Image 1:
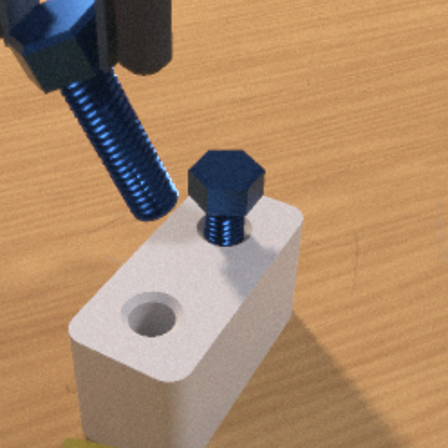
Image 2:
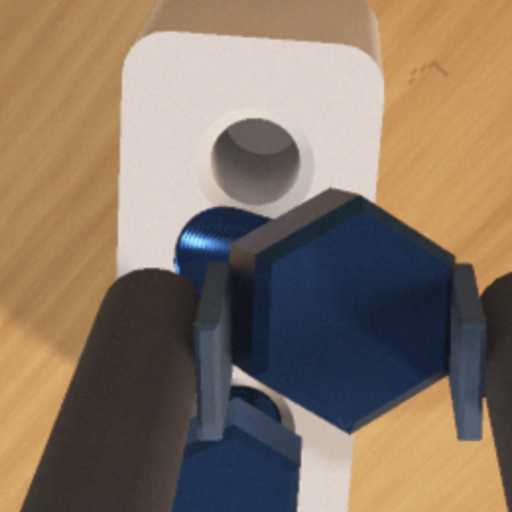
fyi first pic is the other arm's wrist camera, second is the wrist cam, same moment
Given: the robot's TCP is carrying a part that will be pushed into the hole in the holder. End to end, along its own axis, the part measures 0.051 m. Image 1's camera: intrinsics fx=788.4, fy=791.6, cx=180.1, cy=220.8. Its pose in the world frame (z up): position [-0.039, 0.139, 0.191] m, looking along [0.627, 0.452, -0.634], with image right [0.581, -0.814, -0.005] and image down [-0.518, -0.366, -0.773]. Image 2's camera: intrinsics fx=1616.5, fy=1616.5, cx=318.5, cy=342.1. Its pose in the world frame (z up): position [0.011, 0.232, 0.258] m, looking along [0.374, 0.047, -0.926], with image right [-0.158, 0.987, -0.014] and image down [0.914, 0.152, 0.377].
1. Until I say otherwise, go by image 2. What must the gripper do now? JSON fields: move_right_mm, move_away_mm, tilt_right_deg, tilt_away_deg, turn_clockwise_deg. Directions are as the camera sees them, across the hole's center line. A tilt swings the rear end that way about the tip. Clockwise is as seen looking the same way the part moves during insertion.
{"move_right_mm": 2.0, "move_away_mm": -0.7, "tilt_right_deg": -15, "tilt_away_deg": 16, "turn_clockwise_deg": 0}
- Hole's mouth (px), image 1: (151, 313)
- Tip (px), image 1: (155, 204)
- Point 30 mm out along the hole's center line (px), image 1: (148, 225)
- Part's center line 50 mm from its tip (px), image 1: (54, 22)
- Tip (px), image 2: (221, 254)
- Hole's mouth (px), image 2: (254, 166)
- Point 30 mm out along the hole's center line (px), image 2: (242, 234)
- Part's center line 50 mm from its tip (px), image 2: (354, 315)
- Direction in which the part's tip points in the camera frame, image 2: [-0.29, -0.16, 0.94]
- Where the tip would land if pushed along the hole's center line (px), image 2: (239, 167)
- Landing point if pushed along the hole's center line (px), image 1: (159, 315)
